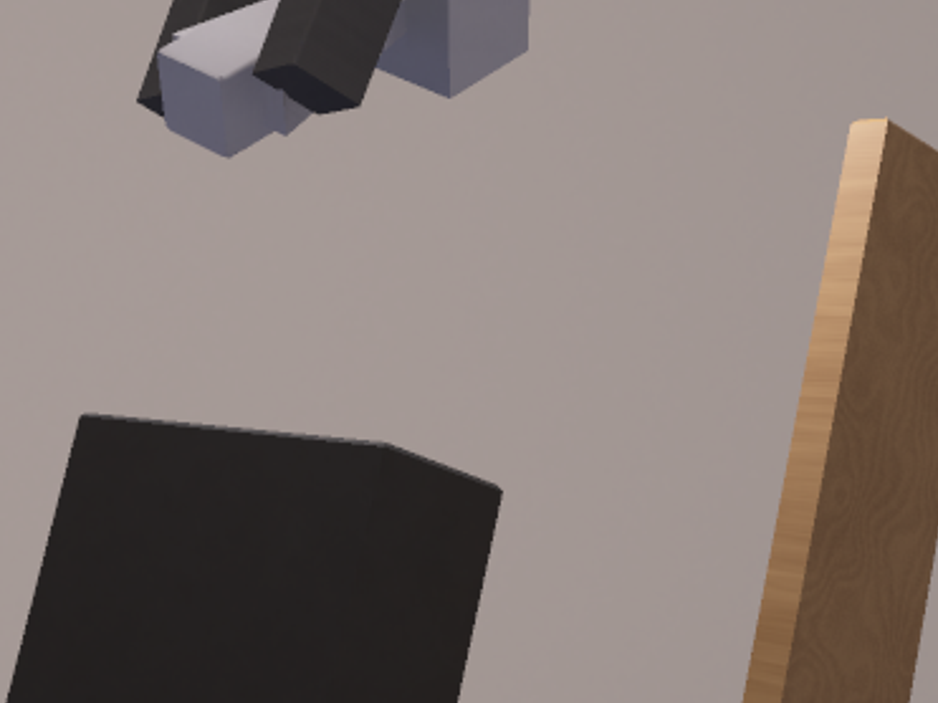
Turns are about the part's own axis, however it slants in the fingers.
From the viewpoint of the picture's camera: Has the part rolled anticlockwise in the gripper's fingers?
No
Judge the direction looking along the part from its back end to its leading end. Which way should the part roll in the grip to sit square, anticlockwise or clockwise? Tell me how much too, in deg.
Clockwise, 29°
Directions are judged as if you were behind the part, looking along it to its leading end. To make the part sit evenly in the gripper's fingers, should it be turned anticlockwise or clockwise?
Clockwise
